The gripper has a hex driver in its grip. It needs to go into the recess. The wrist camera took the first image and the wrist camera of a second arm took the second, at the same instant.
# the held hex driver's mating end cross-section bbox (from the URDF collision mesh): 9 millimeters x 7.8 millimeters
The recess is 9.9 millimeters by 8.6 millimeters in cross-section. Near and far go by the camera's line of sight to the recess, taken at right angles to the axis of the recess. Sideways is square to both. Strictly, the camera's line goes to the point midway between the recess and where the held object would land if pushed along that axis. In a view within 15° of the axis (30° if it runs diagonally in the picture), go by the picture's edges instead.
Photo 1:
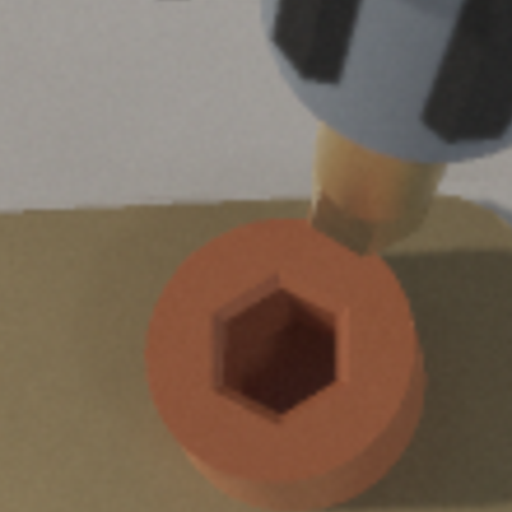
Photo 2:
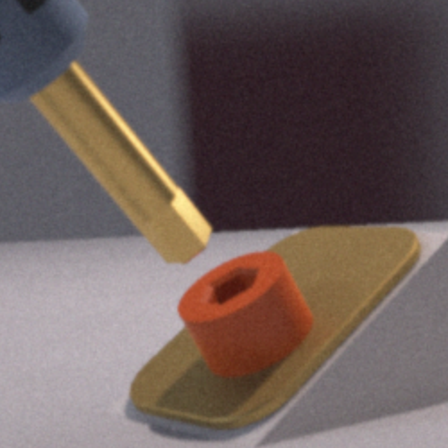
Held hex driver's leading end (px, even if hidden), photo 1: (365, 200)
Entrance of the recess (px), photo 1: (280, 347)
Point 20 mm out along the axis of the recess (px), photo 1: (245, 276)
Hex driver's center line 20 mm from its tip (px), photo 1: (394, 111)
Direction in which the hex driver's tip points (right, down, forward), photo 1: [-0.18, 0.37, 0.91]
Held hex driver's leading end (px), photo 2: (190, 248)
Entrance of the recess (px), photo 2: (229, 285)
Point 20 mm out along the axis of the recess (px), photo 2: (176, 188)
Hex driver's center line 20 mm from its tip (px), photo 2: (116, 157)
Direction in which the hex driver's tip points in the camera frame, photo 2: [0.59, 0.72, 0.37]
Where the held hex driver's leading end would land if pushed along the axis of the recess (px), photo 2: (228, 315)
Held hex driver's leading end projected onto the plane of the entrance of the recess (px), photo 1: (380, 251)

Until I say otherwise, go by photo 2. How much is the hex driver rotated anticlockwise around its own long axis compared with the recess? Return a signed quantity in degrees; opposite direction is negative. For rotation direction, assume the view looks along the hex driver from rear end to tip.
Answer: -1.7

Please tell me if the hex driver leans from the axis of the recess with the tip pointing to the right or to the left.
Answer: Right

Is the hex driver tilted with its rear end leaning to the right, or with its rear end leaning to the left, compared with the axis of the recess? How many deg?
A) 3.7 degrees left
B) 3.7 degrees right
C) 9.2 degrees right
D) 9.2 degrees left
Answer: D

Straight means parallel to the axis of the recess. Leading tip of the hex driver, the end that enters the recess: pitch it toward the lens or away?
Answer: Toward the lens

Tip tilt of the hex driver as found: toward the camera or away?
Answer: As found, the tip is tilted 5.2° away from the camera.

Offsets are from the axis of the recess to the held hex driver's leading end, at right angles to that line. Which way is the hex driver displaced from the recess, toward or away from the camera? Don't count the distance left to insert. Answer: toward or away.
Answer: toward

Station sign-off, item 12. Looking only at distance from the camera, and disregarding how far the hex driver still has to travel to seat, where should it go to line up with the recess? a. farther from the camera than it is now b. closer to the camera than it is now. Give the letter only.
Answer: a

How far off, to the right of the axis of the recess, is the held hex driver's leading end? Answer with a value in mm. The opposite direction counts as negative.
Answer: -2.7

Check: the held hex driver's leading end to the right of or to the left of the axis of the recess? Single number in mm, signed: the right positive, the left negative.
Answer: -2.7

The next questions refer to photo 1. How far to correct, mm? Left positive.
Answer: 9.7 mm
